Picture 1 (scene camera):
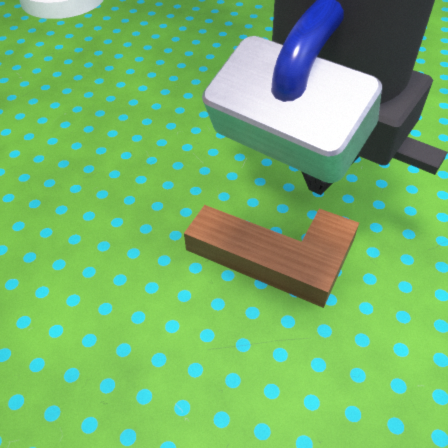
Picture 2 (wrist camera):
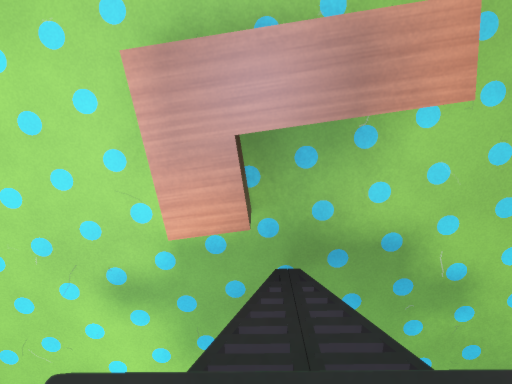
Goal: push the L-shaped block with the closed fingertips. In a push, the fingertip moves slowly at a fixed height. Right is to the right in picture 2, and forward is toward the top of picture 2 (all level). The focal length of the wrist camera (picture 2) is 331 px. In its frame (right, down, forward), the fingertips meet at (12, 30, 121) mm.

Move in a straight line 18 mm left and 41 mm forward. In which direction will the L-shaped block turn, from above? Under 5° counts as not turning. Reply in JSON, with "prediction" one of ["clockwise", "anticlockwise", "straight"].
{"prediction": "clockwise"}

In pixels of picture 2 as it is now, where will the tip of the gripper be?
(235, 164)

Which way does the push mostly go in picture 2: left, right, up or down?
up
